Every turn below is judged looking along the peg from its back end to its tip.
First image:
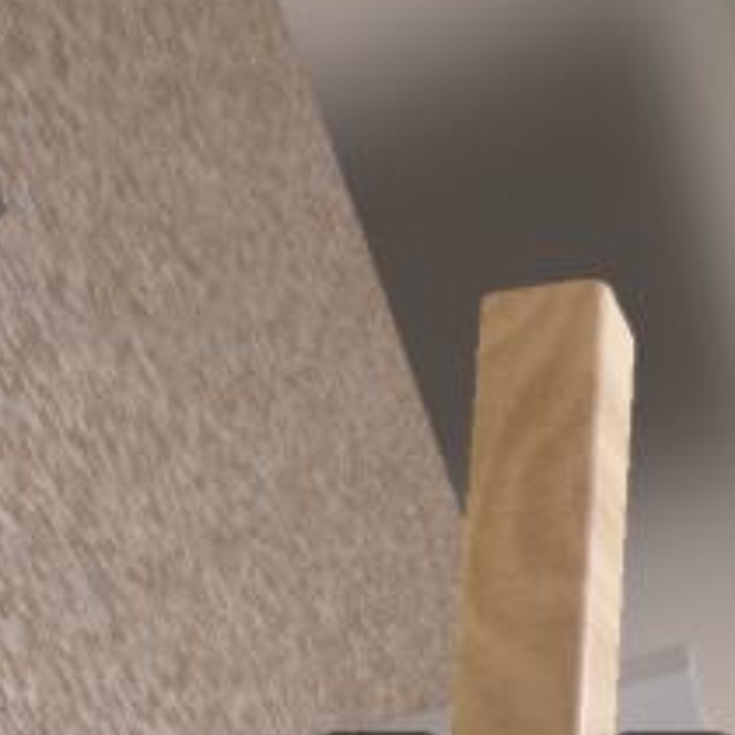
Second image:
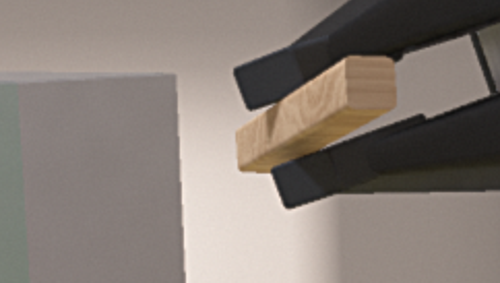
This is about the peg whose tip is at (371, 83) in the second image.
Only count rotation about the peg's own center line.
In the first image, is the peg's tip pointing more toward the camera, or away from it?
Away
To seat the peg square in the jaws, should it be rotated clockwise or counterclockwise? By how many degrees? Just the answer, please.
Clockwise, 19.5°
